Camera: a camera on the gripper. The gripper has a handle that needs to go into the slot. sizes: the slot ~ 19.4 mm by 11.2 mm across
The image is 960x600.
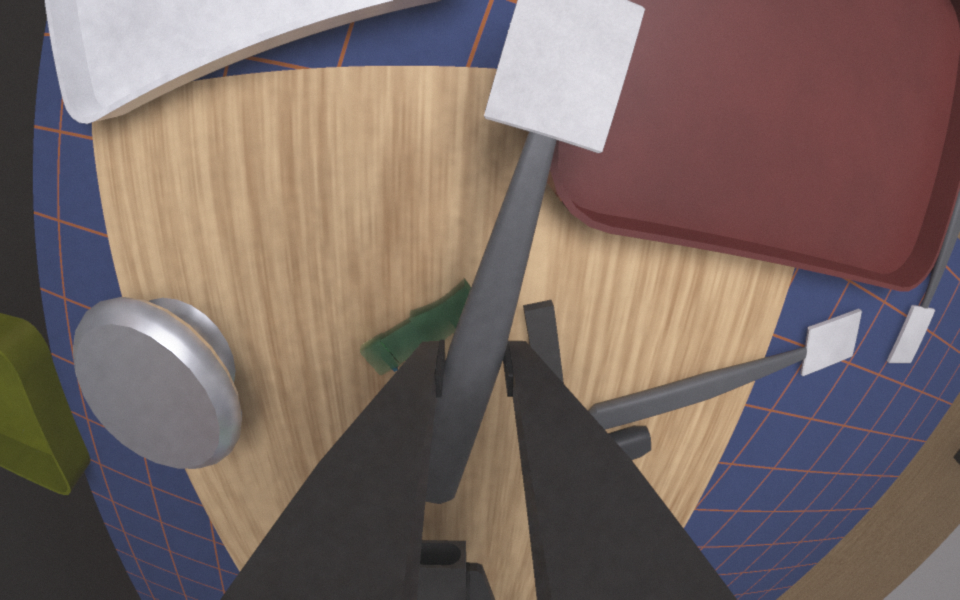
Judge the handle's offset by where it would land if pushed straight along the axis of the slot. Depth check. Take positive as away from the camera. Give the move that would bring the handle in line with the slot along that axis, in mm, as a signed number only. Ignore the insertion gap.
-2
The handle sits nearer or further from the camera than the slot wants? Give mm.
Further, 2 mm.
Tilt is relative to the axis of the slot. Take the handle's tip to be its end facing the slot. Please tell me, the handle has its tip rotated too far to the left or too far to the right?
Too far to the left.
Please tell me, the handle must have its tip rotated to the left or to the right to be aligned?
To the right.
